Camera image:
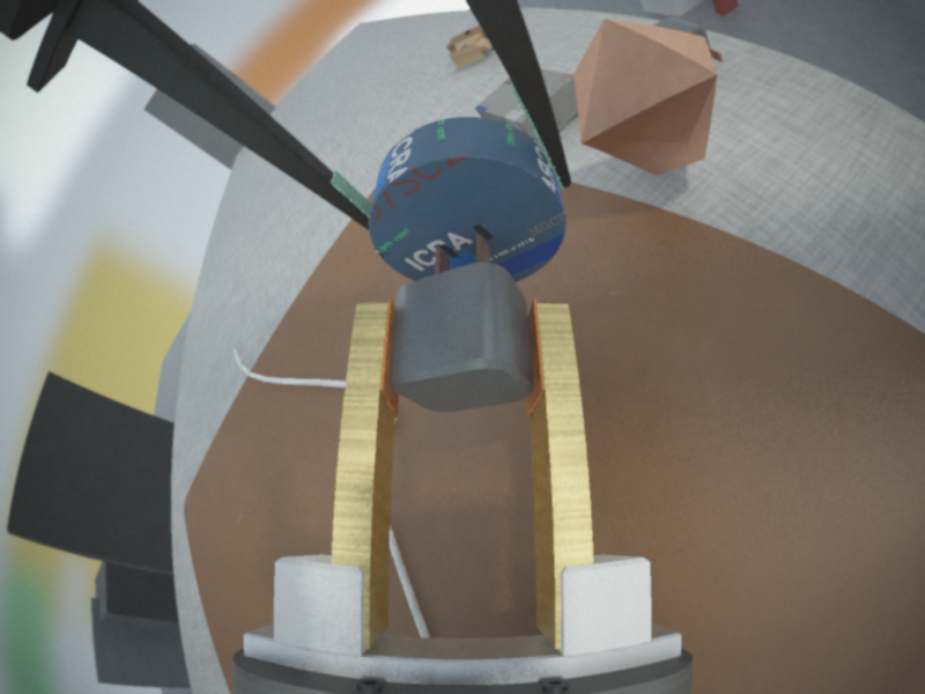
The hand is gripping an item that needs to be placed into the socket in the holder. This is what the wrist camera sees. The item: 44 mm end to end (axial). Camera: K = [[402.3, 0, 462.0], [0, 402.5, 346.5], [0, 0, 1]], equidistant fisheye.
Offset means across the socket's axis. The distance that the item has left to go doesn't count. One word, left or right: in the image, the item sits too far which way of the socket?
left
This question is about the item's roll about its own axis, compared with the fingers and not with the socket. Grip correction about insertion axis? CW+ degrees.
+26°
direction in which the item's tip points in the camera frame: [0.00, -0.89, 0.45]
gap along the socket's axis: 1.0 mm
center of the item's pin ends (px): (462, 247)
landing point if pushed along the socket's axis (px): (462, 245)
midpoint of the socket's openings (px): (465, 242)
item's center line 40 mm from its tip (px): (462, 377)
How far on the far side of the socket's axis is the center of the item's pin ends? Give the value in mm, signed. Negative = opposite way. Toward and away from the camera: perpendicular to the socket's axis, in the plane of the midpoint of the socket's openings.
1.3
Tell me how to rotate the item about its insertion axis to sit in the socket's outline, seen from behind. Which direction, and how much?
Counterclockwise, 14 degrees
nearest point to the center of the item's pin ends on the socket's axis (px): (465, 244)
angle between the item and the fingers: 0°
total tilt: 0°
